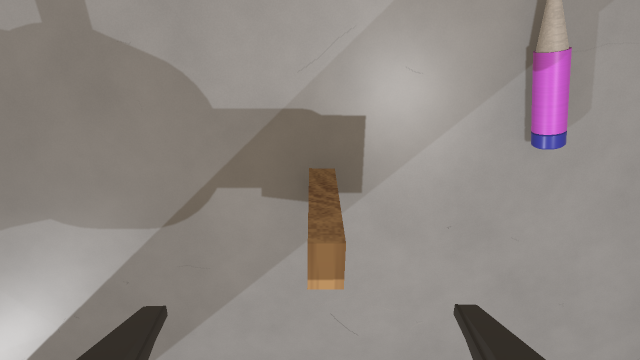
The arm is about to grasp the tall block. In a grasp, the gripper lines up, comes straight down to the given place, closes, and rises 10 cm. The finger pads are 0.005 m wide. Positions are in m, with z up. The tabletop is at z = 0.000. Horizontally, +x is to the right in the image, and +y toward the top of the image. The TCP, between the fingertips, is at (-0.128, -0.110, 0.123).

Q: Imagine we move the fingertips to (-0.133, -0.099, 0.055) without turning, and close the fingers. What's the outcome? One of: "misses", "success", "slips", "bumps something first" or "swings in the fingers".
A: success

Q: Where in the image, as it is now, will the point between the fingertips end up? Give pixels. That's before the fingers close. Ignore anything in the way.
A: (302, 203)

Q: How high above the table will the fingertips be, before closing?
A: 0.055 m

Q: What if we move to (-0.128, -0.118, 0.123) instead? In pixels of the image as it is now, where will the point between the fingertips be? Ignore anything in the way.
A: (311, 325)

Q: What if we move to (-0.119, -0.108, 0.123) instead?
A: (335, 304)

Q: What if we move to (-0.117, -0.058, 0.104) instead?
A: (341, 159)

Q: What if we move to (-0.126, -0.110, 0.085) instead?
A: (315, 253)

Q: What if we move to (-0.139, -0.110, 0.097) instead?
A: (286, 268)

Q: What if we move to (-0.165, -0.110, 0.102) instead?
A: (223, 276)
